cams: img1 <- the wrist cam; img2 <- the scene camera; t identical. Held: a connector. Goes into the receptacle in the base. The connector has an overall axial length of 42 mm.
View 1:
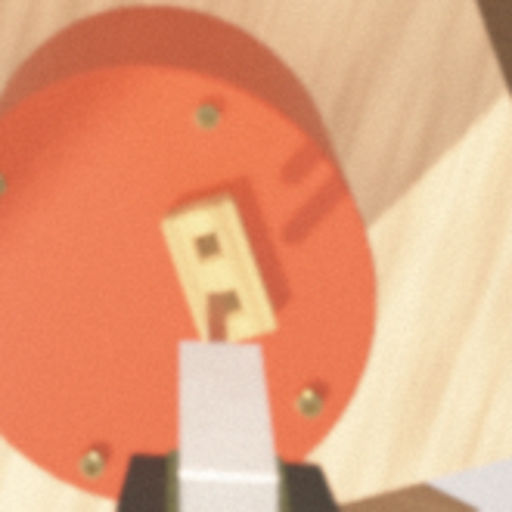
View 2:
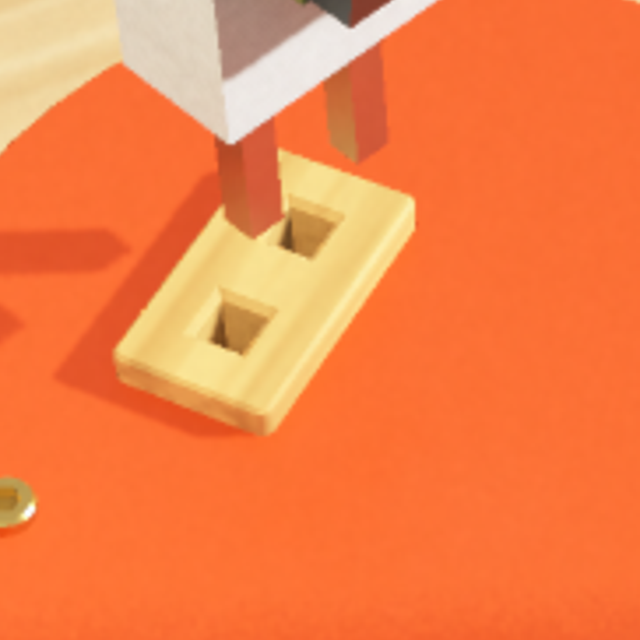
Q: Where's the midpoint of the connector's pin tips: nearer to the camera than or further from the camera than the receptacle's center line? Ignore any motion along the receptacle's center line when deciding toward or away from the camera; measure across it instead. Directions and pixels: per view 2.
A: further
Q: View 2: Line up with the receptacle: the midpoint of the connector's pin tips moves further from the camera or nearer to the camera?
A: nearer
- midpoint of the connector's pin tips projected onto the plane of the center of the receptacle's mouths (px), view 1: (213, 298)
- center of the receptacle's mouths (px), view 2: (265, 273)
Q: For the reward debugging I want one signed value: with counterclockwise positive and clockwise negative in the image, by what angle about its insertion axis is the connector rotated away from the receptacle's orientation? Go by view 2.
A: -19°
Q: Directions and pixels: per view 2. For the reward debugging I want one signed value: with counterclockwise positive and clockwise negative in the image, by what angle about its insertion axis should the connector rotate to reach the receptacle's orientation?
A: 19°
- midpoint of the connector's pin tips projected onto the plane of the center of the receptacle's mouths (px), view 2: (314, 252)
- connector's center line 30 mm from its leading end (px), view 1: (225, 484)
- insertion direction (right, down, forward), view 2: [0.09, 0.71, 0.70]
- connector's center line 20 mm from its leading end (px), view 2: (290, 12)
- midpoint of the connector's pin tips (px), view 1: (215, 332)
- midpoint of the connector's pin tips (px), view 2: (307, 180)
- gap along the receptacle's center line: 9.1 mm
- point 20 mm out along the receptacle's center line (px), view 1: (225, 353)
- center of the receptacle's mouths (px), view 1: (219, 275)
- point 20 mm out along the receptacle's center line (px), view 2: (247, 112)
